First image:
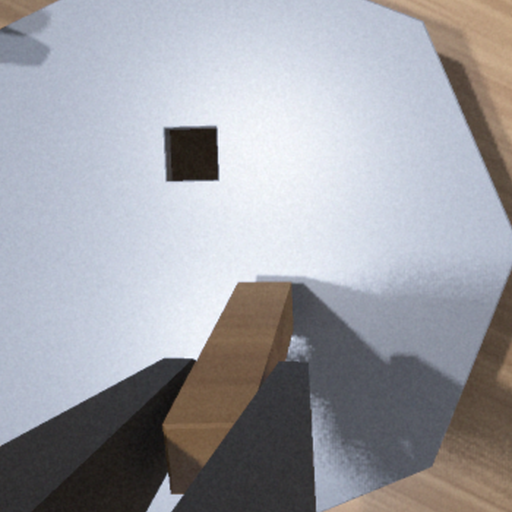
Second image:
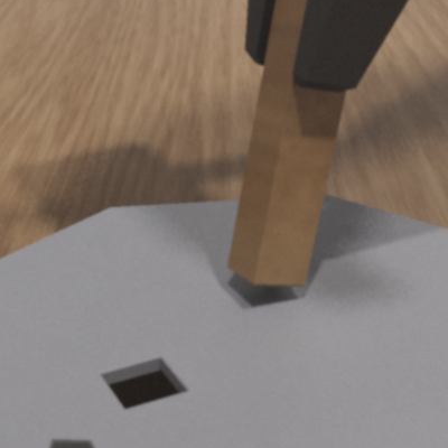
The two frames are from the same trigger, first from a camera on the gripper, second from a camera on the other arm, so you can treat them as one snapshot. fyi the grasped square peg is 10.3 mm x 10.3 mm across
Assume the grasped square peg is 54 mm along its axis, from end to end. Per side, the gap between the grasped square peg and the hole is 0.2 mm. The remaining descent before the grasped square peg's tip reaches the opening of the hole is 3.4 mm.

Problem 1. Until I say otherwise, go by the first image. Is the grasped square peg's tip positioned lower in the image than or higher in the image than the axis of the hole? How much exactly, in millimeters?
30.2 mm lower
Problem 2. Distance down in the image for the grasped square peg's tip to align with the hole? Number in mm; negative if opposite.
-30.2
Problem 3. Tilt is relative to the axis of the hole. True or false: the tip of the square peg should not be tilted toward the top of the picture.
True
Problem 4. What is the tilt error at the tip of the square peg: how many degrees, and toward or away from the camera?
8° away from the camera
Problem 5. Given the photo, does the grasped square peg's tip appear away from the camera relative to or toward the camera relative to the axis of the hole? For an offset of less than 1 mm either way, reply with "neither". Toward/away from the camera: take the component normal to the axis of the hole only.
toward
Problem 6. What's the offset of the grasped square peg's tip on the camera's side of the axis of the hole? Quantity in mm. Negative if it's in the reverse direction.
+16.1
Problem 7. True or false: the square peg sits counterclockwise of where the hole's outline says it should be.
False.
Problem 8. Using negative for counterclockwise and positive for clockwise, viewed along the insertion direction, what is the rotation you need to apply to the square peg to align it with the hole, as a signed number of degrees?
-2°
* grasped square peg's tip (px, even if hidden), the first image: [266, 305]
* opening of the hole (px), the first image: [191, 153]
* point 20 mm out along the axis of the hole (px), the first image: [145, 141]
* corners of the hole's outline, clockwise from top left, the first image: [164, 127], [216, 126], [218, 180], [166, 181]
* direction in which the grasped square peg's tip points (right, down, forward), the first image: [-0.09, -0.33, 0.94]
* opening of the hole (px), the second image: [143, 381]
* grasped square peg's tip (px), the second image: [264, 278]
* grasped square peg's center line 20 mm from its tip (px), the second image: [286, 167]
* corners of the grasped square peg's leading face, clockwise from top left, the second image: [230, 269], [274, 271], [300, 286], [254, 285]
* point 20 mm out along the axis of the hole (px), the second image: [136, 271]
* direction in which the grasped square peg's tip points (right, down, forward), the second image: [-0.13, 0.94, 0.32]
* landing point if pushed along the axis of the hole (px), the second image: [264, 294]
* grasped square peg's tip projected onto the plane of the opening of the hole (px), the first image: [271, 303]
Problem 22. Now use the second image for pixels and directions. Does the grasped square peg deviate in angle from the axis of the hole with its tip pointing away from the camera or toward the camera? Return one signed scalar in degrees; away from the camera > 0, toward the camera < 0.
-14
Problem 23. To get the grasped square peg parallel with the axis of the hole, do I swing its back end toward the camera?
yes
